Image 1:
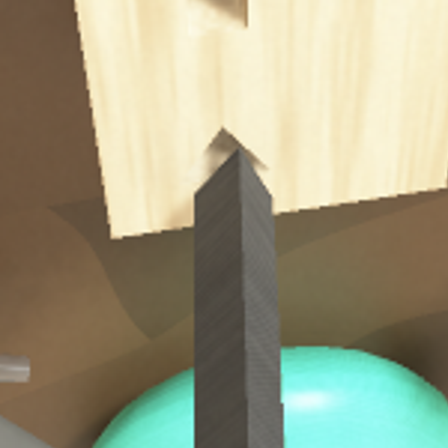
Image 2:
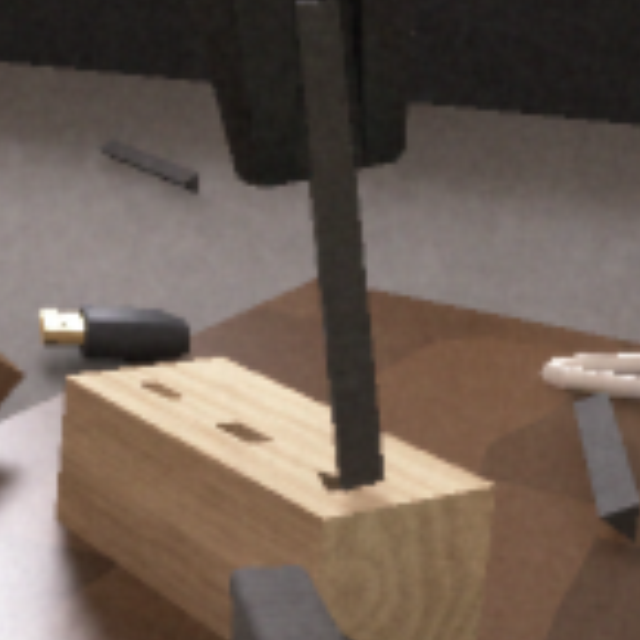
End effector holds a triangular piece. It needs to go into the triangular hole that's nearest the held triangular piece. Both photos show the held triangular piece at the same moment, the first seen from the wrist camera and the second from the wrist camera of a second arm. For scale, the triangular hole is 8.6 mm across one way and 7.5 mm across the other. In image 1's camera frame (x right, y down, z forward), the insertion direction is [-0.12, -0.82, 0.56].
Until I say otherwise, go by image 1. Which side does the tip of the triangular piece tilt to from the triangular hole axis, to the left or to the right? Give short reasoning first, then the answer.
Tip at (235, 179)
20 mm back along its center line: (240, 352)
If it were straight, that would be at (275, 366)
The difference has a component of 31.3 px to the left
At about 12.02 px/mm, that's 31.3 / 12.02 = 2.6 mm
Its rear end leans asin(2.6 / 20) = 7° that way, so its tip points to the right
So: Right

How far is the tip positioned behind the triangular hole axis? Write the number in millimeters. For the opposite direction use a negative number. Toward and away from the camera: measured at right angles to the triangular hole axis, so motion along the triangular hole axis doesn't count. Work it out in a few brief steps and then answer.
Image 1: tip at (235, 179), triangular hole at (224, 161)
Image 2: tip at (354, 482), triangular hole at (339, 482)
Let g be the gap along the axis, d the offset away from image 1's camera, and s the offset to the right in image 1
s ≈ 0.7 mm
In image 1 it looks 1.9 mm out along the axis: 0.8 g + 0.61 d = 1.9
In image 2 it looks 0.3 mm out along the axis: 0.94 g - 0.22 d + 0.26 s = 0.3
Solving: g = 0.7 mm, d = 2.3 mm
So: 2.3

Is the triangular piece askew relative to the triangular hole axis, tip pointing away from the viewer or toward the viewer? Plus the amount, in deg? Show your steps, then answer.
Tip at (235, 179)
20 mm back along its center line: (240, 352)
If it were straight, that would be at (275, 366)
The difference has a component of 16.5 px toward the viewer
At about 5.96 px/mm, that's 16.5 / 5.96 = 2.8 mm
Its rear end leans asin(2.8 / 20) = 8° that way, so its tip points away from the viewer
So: 8 degrees away

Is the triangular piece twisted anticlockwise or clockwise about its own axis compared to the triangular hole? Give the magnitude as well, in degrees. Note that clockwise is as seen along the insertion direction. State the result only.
7 degrees clockwise
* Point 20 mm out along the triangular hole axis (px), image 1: (263, 348)
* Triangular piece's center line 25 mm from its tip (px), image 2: (337, 307)
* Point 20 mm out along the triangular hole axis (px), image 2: (353, 344)
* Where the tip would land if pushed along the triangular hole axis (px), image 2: (354, 486)
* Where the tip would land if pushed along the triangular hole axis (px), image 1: (234, 173)

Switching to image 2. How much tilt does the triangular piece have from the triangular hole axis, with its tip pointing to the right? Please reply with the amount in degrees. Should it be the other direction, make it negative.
11
